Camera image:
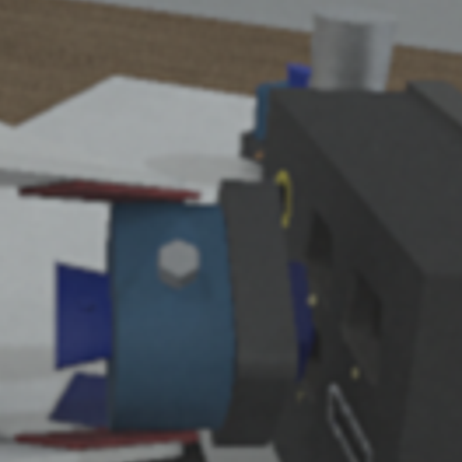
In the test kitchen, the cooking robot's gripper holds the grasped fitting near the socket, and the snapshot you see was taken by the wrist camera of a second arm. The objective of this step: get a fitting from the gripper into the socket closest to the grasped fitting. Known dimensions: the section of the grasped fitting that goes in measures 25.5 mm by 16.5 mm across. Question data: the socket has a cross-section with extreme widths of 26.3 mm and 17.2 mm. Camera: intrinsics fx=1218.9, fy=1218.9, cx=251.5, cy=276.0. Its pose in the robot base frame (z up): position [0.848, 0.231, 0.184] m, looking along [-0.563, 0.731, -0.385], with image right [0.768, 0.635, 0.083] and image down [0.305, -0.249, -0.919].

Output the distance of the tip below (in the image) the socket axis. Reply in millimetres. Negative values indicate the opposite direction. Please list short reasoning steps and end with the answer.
Tip at (302,316), socket at (362,322)
Gap along the axis ≈ 12.6 mm
Pushed straight in, it lands at (358,315)
Its miss has a component of 7.4 px toward the top of the picture
Scale that way ≈ 4.59 px/mm
Offset = 7.4 / 4.59 = 1.6 mm
Answer: -1.6
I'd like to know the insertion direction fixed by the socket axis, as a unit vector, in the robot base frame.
[0.63, 0.78, 0.00]
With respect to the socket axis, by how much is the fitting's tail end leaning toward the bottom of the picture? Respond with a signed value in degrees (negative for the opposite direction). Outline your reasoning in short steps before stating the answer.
Tip at (302,316)
50 mm back along its center line: (69,315)
If it were straight, that would be at (69,318)
The difference has a component of 3.4 px toward the top of the picture
At about 4.79 px/mm, that's 3.4 / 4.79 = 0.7 mm
Its tail end leans asin(0.7 / 50) = 1° that way, so its tip points toward the bottom of the picture
Answer: -1
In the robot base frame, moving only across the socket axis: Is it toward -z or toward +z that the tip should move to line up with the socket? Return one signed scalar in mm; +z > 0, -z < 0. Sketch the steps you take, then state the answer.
Move toward the bottom of the picture ≈ 1.6 mm, along [0.33, -0.27, -0.90]
Move away from the viewer ≈ -3.3 mm, along [-0.70, 0.57, -0.43]
z: 1.6 × -0.9 + -3.3 × -0.43 = 0.0 mm
Answer: 0.0
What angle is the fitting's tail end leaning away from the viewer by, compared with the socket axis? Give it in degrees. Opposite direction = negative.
2
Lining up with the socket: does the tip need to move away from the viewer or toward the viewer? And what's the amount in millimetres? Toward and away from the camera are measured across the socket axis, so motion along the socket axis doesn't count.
Can't tell exactly from this view: probably between 6.0 mm toward and 5.0 mm away. A closer look or another angle would help.
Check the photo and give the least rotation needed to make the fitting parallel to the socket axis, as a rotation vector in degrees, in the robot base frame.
[0, 0, 2]
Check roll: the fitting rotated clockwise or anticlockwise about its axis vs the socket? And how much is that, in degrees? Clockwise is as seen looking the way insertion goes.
clockwise, 36°
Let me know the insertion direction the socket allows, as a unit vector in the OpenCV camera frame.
[0.98, 0.00, 0.22]
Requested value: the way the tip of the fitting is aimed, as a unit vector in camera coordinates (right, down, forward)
[0.98, 0.01, 0.18]
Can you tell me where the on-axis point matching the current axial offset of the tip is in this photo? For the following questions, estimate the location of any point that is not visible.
(306,323)
